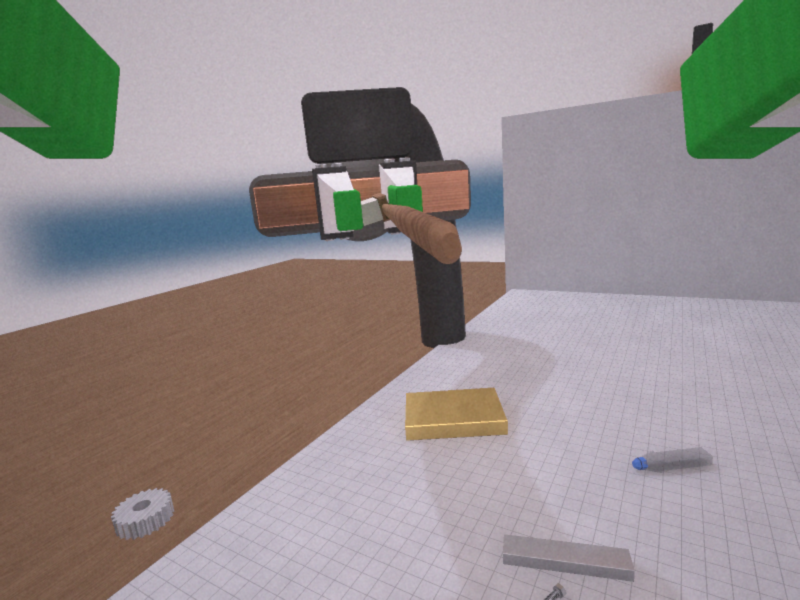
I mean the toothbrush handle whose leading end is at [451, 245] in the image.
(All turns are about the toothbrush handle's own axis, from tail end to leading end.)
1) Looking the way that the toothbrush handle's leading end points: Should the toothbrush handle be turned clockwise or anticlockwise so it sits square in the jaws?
anticlockwise
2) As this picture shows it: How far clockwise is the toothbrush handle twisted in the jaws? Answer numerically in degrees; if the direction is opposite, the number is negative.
-13
